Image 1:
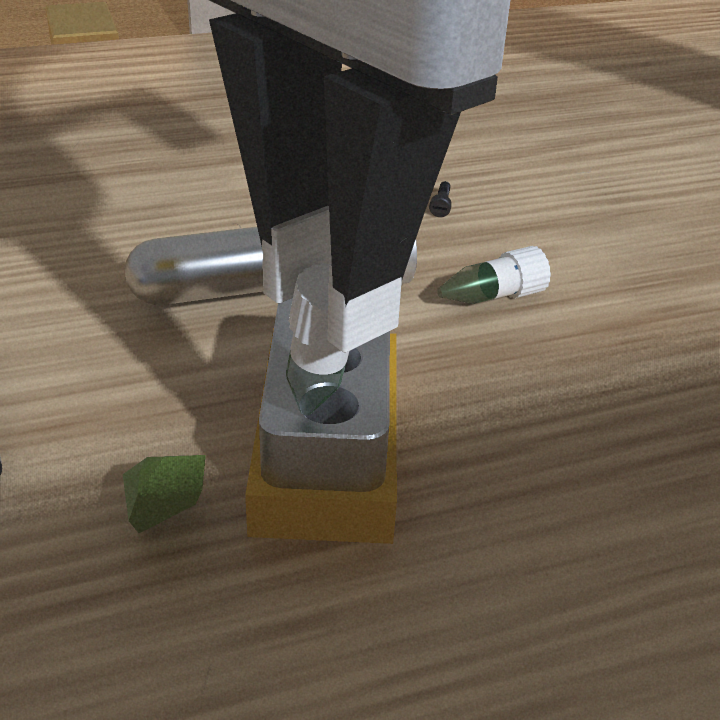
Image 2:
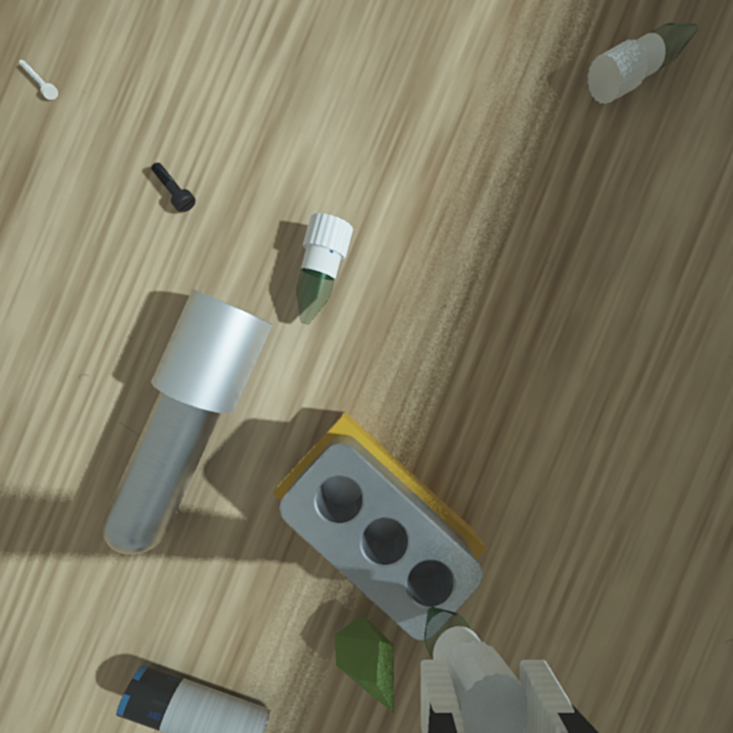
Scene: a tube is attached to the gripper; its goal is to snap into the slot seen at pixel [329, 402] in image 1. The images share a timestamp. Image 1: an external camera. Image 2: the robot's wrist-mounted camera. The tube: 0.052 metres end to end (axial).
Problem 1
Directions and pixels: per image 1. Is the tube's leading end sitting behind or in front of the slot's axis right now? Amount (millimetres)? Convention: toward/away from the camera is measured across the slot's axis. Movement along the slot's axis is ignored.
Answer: In front, 7 mm
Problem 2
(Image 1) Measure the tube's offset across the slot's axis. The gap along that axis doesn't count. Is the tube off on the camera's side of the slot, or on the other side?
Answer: the camera's side
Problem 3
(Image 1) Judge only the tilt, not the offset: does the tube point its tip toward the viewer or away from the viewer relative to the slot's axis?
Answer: Away
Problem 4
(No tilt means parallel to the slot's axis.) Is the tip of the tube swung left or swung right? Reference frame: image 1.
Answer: It's swung left.
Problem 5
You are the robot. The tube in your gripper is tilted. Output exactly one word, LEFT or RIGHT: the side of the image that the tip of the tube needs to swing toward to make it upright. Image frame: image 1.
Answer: RIGHT
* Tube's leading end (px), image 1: (305, 410)
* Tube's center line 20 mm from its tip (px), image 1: (315, 366)
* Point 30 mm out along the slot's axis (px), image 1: (331, 328)
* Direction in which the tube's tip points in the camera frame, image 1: [-0.19, 0.71, 0.68]
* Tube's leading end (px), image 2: (432, 612)
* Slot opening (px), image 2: (430, 584)
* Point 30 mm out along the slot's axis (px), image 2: (444, 632)
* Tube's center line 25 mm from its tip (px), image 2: (456, 651)
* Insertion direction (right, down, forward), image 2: [0.00, 0.00, 1.00]
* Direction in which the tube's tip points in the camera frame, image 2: [-0.18, 0.05, 0.98]
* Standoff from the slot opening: 2 mm
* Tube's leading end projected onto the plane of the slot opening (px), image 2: (431, 608)
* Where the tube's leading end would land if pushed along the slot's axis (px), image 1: (305, 415)
